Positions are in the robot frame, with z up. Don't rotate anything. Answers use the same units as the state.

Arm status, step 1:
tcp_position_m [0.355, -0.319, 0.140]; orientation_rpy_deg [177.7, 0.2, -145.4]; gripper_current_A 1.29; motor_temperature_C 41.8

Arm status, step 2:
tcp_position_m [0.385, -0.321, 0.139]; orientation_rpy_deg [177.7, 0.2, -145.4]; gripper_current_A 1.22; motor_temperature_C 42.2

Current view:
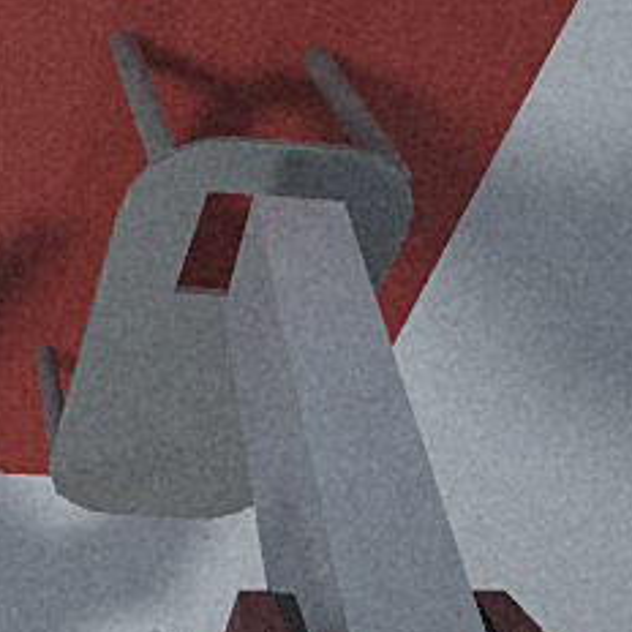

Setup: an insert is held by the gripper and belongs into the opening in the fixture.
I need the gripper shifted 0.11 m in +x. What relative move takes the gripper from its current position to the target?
[0.110, 0.000, 0.000]
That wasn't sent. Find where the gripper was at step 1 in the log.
[0.355, -0.319, 0.140]
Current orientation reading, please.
[177.7, 0.2, -145.4]
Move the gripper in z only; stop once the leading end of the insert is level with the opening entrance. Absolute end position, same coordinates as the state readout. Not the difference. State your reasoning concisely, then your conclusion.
Now at [0.385, -0.321, 0.139]
Move by [0.000, 0.000, -0.019]
x: 0.385 + 0.000 = 0.385
y: -0.321 + 0.000 = -0.321
z: 0.139 - 0.019 = 0.120
Answer: [0.385, -0.321, 0.120]
